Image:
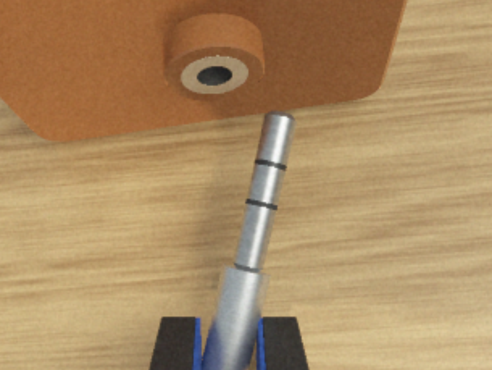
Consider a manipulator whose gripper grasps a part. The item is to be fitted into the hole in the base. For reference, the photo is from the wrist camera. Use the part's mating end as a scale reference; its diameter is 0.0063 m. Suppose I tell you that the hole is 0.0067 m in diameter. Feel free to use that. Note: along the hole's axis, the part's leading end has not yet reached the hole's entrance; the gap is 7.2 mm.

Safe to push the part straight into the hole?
Not yet. Swing the part's back end 19 degrees right and 16 degrees towards the camera, pivoting on its tip. Move the part 11.9 mm left and 3.4 mm towards the camera. Then push it straight in.
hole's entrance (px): (214, 76)
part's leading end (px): (281, 114)
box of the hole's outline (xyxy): [196, 65, 232, 85]
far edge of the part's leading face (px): (282, 116)
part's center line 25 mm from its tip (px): (252, 245)
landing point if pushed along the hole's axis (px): (278, 77)
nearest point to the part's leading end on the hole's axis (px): (218, 113)
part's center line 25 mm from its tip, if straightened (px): (295, 243)
